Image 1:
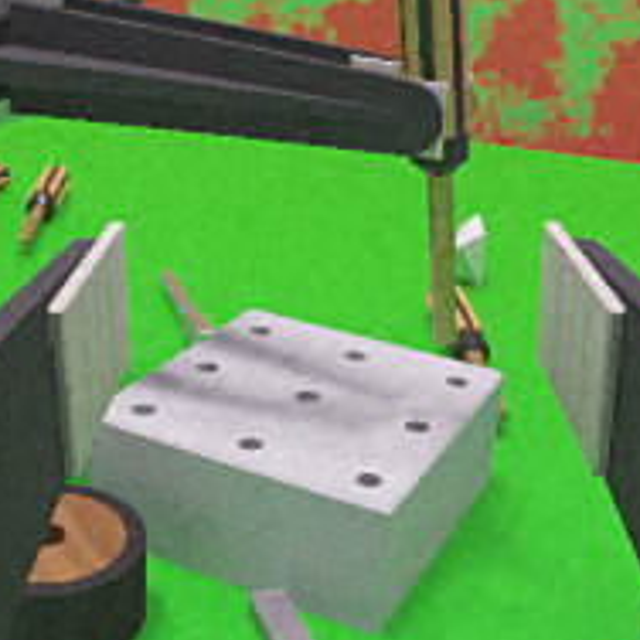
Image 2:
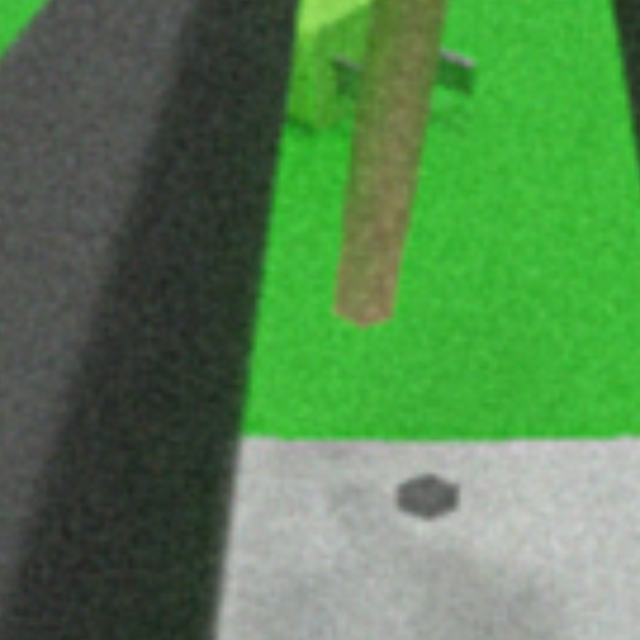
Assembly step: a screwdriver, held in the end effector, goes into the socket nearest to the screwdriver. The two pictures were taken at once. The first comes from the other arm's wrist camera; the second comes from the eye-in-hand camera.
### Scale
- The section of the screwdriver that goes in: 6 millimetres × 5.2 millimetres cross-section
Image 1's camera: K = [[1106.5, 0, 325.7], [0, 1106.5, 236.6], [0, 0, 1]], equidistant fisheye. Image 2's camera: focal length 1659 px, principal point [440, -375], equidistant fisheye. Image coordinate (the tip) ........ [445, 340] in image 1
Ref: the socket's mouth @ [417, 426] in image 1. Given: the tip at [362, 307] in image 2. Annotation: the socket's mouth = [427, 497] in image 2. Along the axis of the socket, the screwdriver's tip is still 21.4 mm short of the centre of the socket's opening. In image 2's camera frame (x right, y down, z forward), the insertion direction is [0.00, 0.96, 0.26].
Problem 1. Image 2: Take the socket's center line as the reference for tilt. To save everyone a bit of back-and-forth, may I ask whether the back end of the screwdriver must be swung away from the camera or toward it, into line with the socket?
Away
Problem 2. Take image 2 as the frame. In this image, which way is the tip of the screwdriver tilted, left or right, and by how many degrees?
Left, 8 degrees
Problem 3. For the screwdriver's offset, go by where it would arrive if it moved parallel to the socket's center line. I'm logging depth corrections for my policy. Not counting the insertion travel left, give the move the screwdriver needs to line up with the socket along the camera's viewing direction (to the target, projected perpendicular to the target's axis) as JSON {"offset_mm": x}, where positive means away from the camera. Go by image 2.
{"offset_mm": -2.9}
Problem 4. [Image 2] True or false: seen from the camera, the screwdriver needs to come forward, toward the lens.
True
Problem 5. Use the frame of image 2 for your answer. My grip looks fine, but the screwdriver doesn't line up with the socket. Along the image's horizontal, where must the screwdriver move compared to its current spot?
To the right of it.
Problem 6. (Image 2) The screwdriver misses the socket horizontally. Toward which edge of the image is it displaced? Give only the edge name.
left
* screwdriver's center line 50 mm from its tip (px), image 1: [438, 140]
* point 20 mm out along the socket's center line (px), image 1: [426, 351]
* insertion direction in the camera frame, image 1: [-0.07, 0.95, 0.32]
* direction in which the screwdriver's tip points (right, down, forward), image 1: [0.08, 0.92, 0.39]
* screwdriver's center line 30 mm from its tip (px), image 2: [404, 35]
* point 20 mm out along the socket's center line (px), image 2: [426, 339]
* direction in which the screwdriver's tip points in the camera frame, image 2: [-0.14, 0.93, 0.35]
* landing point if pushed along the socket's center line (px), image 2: [368, 477]
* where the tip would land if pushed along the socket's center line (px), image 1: [436, 420]
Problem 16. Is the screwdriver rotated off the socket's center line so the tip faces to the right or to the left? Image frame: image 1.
right
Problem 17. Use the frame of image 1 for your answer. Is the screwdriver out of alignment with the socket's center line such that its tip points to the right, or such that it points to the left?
right
